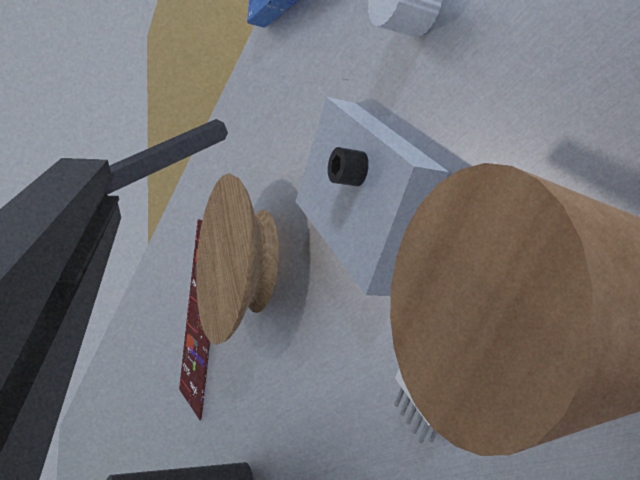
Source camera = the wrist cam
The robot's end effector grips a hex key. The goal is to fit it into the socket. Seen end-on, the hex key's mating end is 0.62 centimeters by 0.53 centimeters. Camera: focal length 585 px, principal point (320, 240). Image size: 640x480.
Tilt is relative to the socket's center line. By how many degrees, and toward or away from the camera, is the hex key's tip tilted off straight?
22 degrees, away from the camera.
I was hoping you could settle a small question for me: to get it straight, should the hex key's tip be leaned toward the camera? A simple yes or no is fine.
Yes
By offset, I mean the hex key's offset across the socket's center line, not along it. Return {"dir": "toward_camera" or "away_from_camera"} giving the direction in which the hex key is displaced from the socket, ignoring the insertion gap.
{"dir": "toward_camera"}
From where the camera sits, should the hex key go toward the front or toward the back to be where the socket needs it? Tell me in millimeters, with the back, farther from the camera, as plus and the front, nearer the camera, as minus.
+1 mm
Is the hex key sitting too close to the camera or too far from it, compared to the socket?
Too close
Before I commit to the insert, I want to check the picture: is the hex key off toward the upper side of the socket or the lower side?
It's off toward the upper side in the picture.
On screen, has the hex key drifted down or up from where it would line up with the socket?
Up
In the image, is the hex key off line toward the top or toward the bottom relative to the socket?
Toward the top
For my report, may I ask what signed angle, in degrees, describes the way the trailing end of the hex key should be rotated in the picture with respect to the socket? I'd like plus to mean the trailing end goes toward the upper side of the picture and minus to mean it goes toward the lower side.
+28°
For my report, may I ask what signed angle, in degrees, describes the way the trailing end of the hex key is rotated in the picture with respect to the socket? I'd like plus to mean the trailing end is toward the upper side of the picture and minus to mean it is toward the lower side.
-28°
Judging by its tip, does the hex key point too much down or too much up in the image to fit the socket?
up
